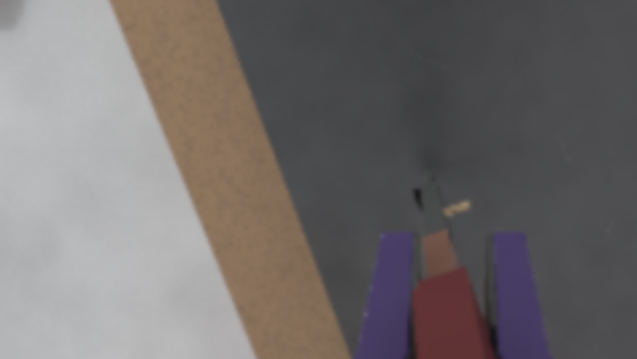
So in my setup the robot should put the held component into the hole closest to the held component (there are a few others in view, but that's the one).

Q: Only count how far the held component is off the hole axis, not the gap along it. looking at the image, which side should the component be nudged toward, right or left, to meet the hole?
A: left
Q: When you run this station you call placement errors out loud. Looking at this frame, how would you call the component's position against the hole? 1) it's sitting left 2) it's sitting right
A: 2
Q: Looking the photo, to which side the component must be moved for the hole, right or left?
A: Left
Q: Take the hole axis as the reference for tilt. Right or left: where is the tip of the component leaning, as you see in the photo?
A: left
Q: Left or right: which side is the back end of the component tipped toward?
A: Right
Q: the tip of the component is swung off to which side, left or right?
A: left
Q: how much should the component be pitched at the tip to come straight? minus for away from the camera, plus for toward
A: +3.9°
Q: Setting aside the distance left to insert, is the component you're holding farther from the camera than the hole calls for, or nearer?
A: Nearer
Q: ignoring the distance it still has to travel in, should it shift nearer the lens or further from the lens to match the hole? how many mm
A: further from the lens, 6 mm
